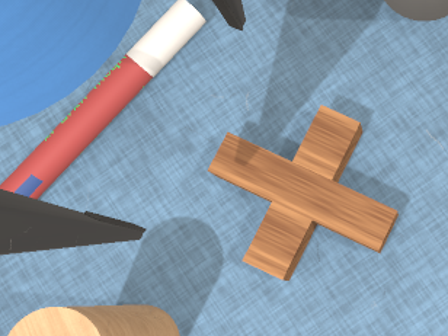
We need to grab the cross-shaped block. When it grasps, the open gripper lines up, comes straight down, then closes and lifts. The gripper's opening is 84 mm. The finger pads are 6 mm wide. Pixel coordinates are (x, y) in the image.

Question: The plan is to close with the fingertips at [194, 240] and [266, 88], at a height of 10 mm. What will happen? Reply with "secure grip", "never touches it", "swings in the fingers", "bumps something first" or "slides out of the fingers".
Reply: secure grip
